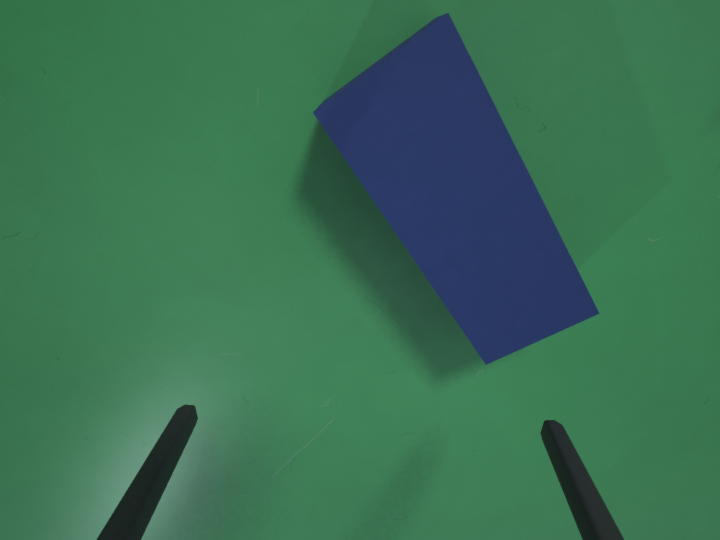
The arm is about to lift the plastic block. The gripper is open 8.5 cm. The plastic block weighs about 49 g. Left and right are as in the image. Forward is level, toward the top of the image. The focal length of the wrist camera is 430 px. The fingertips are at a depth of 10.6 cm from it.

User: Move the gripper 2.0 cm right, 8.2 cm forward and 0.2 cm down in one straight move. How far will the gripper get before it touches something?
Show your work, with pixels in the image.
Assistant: Path of the gripper's tip: (367, 419) to (495, 45)
Height above the table: 4.2 cm to 3.9 cm
Nothing is in the way.
Answer: All the way

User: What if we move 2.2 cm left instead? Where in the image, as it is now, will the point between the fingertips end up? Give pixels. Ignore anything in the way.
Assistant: (277, 417)

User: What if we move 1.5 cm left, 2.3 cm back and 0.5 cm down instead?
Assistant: (315, 463)

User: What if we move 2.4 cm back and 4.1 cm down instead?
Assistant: (369, 377)

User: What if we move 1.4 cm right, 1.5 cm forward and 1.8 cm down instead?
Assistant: (421, 326)

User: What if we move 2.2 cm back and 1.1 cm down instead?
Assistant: (367, 445)

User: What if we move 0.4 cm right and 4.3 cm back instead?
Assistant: (379, 525)

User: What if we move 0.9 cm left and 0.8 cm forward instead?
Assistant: (329, 395)

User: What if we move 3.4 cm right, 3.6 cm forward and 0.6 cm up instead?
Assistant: (548, 315)
